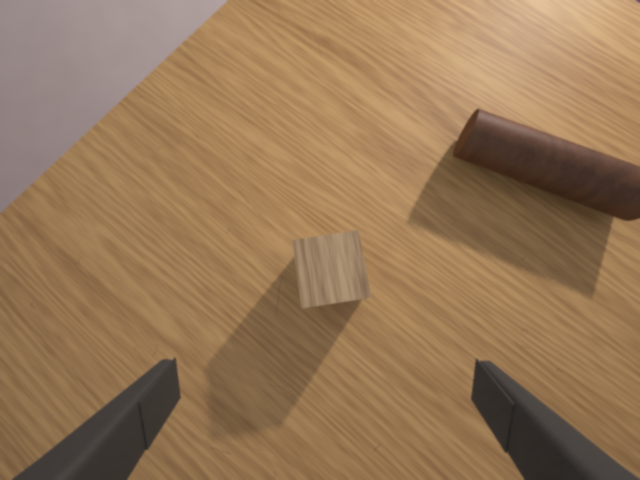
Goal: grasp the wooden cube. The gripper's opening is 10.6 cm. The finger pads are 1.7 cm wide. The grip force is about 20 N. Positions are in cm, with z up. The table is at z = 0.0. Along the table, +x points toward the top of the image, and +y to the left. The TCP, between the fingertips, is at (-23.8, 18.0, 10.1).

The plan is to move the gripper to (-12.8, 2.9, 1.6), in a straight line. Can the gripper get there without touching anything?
No

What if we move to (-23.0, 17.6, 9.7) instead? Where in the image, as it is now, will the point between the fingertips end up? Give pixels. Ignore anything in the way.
(336, 351)

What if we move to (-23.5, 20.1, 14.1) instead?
(237, 399)

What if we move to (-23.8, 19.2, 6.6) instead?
(300, 361)

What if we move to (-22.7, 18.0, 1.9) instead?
(324, 328)

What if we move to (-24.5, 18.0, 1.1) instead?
(325, 357)

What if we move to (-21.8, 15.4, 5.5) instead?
(374, 316)

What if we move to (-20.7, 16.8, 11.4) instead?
(360, 286)
